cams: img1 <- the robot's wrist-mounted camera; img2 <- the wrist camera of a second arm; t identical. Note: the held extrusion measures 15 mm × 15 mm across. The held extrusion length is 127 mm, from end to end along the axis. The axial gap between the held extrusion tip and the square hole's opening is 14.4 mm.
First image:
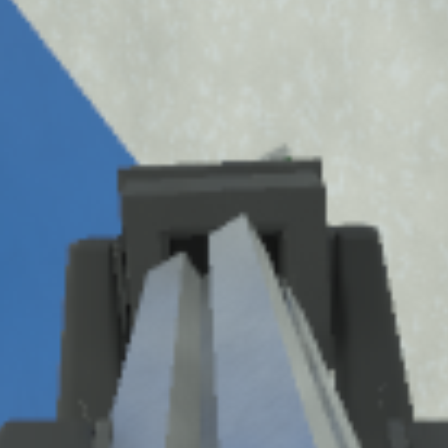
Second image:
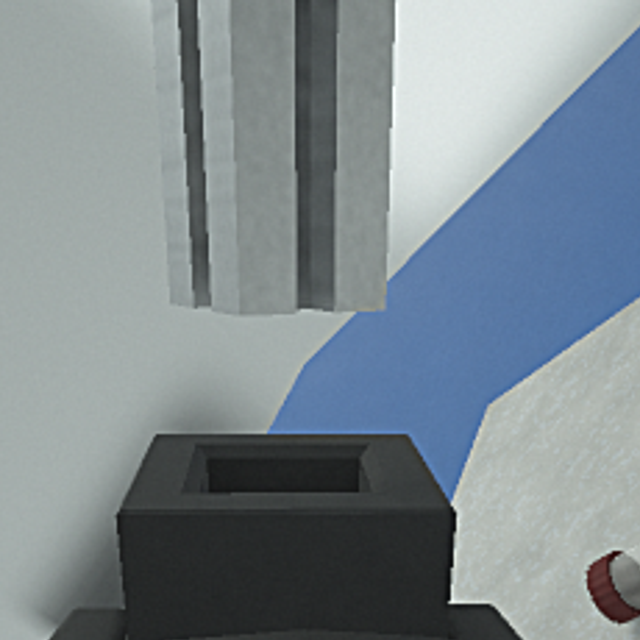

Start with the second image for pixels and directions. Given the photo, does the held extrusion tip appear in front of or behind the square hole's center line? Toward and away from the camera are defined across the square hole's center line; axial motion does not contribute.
behind
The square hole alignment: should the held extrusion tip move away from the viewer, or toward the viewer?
toward
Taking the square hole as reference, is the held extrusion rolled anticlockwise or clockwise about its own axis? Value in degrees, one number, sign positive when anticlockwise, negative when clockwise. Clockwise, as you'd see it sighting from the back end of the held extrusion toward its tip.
28
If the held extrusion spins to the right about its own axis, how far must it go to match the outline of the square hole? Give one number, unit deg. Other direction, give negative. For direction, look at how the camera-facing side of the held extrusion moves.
-28
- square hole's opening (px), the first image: x=229, y=292
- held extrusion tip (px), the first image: x=225, y=291
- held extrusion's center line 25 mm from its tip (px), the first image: x=229, y=323
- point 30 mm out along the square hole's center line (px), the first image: x=236, y=334
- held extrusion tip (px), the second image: x=275, y=307
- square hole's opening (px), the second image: x=285, y=465
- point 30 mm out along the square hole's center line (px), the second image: x=282, y=112
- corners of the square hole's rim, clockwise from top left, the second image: x=206, y=446, x=360, y=446, x=376, y=488, x=196, y=489
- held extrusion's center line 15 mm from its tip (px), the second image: x=272, y=123
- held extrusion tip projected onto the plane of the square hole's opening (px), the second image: x=277, y=459
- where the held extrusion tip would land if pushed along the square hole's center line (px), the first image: x=223, y=274
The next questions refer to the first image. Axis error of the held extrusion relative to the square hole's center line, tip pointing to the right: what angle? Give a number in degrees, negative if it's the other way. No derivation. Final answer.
0
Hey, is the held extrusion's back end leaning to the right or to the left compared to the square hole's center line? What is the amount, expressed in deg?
0 degrees
